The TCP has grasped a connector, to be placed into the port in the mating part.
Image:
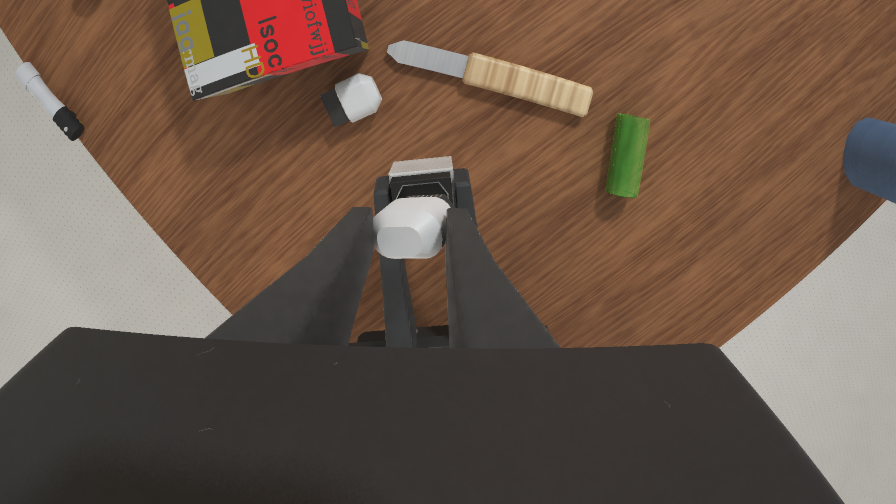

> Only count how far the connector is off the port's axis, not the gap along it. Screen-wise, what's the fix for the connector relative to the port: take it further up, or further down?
Take it further down on the screen.

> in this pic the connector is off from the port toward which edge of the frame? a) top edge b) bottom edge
a

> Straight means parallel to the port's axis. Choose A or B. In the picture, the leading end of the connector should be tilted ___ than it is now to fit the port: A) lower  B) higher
A

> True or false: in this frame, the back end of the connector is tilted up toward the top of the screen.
False

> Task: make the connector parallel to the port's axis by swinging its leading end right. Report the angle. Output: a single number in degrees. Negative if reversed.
-17

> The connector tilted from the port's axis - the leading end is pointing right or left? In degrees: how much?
17° right
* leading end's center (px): (428, 210)
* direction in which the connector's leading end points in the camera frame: [0.27, -0.39, 0.88]
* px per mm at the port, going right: 2.3
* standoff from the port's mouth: 28 mm
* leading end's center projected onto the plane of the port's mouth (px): (429, 192)
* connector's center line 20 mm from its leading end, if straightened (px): (427, 227)
